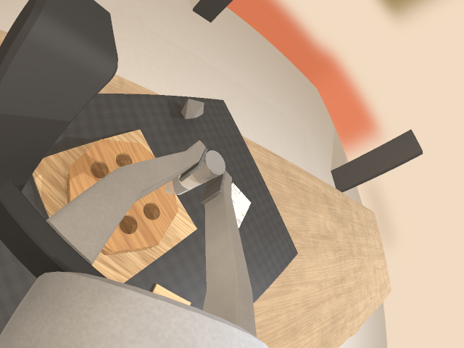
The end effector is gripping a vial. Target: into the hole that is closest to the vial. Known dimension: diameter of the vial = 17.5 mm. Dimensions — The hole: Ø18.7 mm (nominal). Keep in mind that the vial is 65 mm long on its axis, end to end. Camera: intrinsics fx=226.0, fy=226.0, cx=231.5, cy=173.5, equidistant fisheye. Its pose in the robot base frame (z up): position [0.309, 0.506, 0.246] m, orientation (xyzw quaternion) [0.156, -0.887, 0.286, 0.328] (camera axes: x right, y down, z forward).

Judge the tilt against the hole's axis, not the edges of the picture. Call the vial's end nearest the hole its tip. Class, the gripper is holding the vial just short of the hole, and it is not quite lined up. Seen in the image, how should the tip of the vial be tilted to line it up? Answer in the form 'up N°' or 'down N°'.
down 4°

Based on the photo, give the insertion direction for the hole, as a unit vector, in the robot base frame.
[0.00, 0.00, -1.00]
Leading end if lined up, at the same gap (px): (170, 198)
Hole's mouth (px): (151, 211)

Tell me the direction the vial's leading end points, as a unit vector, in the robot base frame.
[0.05, -0.06, -1.00]

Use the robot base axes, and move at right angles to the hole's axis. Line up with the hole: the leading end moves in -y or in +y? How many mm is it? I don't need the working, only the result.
5.6 mm +y
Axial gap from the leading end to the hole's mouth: 40.6 mm

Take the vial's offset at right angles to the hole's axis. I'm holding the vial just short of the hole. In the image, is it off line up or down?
up

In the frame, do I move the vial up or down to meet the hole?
down

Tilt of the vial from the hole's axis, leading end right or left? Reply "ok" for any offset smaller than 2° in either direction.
Left
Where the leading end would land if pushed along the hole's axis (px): (148, 204)
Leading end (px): (166, 190)
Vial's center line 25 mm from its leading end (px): (182, 181)
